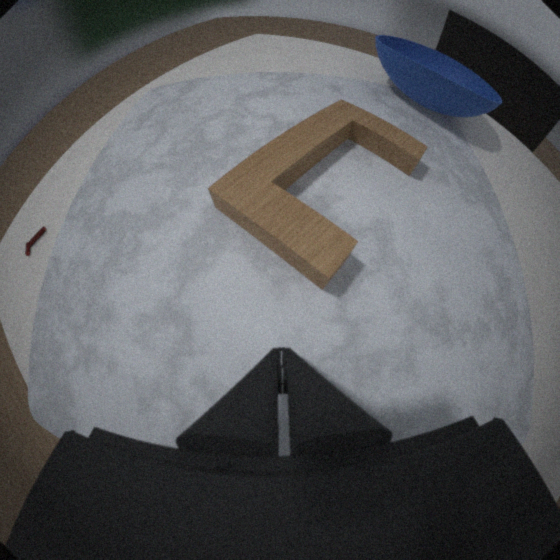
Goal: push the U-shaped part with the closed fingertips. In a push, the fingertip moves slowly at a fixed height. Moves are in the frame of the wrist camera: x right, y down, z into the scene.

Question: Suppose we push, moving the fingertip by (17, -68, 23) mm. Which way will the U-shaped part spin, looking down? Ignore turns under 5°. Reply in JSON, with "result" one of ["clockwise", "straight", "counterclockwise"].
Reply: {"result": "straight"}
